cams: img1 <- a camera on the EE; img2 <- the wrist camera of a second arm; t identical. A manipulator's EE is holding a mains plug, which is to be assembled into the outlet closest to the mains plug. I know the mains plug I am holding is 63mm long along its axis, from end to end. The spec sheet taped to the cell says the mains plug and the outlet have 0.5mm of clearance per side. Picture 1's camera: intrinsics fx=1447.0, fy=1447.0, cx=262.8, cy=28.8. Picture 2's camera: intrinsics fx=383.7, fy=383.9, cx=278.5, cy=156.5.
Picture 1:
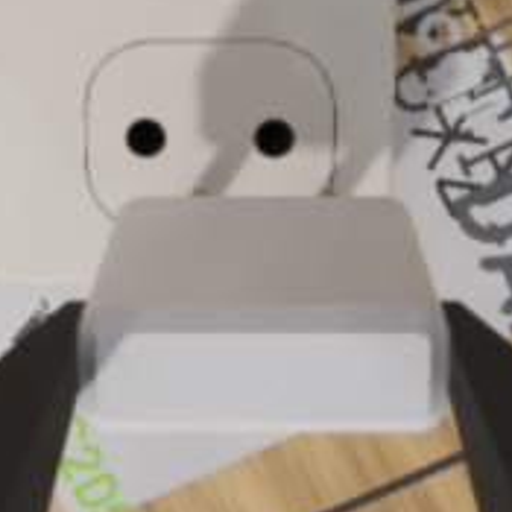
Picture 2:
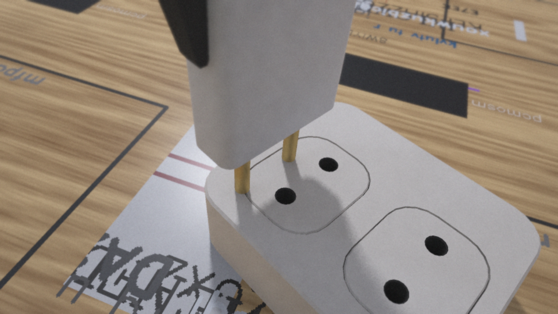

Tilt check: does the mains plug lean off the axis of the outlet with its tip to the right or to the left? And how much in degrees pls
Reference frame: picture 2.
0°
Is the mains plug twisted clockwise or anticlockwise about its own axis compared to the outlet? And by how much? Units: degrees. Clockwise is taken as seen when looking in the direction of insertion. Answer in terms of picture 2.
0°
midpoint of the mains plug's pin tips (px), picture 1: (263, 203)
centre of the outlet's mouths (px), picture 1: (210, 138)
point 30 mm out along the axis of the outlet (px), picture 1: (201, 196)
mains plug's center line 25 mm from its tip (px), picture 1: (263, 258)
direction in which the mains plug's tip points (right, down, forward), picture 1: [0.00, -0.17, 0.98]
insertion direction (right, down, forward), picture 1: [0.00, -0.17, 0.98]
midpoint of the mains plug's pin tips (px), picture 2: (266, 173)
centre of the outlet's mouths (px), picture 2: (307, 179)
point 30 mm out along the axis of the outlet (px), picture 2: (322, 100)
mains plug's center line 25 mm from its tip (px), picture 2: (270, 108)
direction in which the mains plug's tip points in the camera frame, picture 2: [-0.07, 0.69, 0.72]
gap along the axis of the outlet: 0 mm
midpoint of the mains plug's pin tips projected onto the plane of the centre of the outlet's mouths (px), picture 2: (266, 173)
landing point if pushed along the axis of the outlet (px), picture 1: (263, 203)
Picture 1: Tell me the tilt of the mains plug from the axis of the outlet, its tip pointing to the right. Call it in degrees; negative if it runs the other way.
0
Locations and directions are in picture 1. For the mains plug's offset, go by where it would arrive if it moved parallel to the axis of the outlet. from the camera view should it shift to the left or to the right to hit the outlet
to the left
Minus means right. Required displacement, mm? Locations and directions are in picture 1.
9 mm
